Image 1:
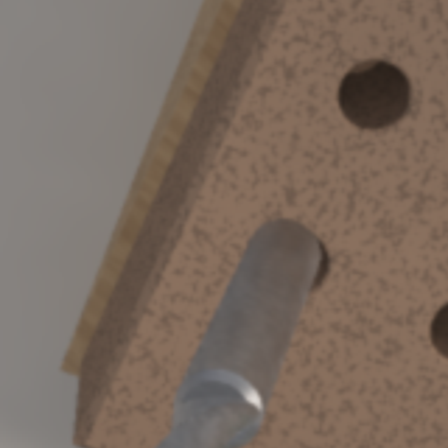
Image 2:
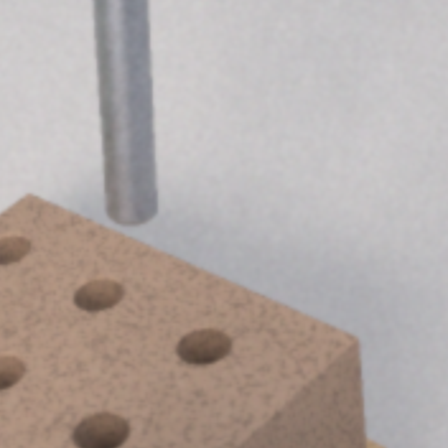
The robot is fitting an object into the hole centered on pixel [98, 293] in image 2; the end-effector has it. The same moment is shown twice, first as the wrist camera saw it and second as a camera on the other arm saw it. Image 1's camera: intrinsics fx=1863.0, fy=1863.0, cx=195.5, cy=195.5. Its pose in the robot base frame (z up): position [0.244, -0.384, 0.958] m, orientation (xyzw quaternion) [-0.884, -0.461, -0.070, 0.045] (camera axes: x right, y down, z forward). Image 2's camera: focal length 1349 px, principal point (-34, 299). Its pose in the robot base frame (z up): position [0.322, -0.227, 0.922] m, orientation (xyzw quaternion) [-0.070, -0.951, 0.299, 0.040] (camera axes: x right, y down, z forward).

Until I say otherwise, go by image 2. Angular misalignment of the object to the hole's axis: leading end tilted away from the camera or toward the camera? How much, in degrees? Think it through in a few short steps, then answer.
If it were straight, the object would be seen about 55° from end-on
It's seen about 64° from end-on
Its tail end leans 64 - 55 = 9° away from the camera, so its leading end points toward the camera
Final answer: 9° toward
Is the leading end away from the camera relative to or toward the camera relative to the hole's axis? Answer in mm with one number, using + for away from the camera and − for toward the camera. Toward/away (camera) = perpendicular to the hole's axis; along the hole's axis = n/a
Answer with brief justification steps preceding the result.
Image 2: leading end at (132, 216), hole at (98, 293)
Image 1: leading end at (285, 250), hole at (293, 264)
Let g be the gap along the axis, d the offset away from image 2's camera, and s the offset to the right in image 2
s ≈ 7.6 mm
In image 2 it looks 10.4 mm out along the axis: 0.79 g + 0.62 d - 0.01 s = 10.4
In image 1 it looks -0.6 mm across the axis (right is positive): -0.95 d - 0.3 s = -0.6
Solving: g = 14.6 mm, d = -1.8 mm
Final answer: -1.8
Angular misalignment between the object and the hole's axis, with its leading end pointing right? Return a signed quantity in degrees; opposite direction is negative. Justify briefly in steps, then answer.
Leading end at (132, 216)
30 mm back along its center line: (121, 27)
If it were straight, that would be at (99, 44)
The difference has a component of 26.2 px right
At about 7.13 px/mm, that's 26.2 / 7.13 = 3.7 mm
Its tail end leans asin(3.7 / 30) = 7° that way, so its leading end points left
Final answer: -7
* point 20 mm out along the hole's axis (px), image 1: (305, 334)
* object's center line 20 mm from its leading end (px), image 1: (256, 317)
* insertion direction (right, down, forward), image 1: [-0.02, -0.34, 0.94]
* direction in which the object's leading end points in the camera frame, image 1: [0.18, -0.30, 0.93]
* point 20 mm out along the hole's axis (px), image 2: (76, 192)
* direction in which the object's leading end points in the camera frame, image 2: [0.11, 0.87, 0.48]
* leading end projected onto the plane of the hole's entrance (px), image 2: (146, 290)
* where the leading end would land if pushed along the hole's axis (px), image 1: (277, 203)
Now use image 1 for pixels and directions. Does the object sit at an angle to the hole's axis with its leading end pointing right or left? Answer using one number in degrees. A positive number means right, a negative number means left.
11
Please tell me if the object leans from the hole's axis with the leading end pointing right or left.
right
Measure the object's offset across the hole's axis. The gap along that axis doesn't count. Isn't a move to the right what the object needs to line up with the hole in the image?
Yes
